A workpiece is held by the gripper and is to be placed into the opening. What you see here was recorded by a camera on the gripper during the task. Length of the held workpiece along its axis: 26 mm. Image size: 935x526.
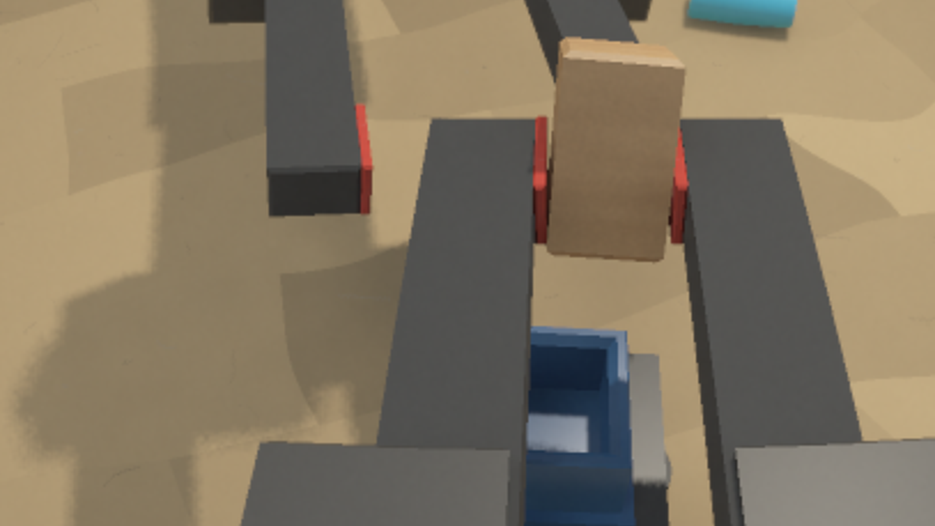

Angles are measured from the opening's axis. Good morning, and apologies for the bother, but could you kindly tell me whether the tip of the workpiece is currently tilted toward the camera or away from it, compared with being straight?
Toward

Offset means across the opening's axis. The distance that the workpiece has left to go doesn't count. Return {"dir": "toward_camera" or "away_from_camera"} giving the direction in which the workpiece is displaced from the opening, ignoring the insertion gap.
{"dir": "away_from_camera"}

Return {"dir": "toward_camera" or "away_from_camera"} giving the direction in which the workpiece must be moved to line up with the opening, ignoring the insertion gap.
{"dir": "toward_camera"}

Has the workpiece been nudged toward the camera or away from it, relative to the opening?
Away from it

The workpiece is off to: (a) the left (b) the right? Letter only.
b
